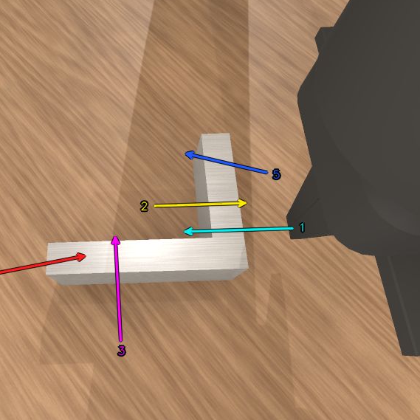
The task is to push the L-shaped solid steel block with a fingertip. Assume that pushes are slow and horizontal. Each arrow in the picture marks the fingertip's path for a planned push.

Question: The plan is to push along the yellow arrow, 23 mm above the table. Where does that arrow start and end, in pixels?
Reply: From [154, 205] to [244, 203]

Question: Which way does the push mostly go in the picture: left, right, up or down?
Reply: right

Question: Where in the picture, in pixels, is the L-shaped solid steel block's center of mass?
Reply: [173, 236]

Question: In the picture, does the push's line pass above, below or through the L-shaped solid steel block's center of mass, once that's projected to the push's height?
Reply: Above it

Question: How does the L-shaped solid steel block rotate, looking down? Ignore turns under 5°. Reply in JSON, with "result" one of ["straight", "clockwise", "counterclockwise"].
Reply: {"result": "clockwise"}
